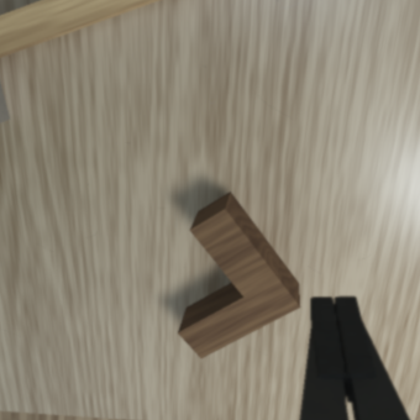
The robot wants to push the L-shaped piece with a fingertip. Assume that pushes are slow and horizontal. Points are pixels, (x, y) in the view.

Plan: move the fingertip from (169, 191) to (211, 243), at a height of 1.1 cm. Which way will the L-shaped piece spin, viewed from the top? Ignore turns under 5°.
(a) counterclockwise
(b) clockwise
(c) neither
c
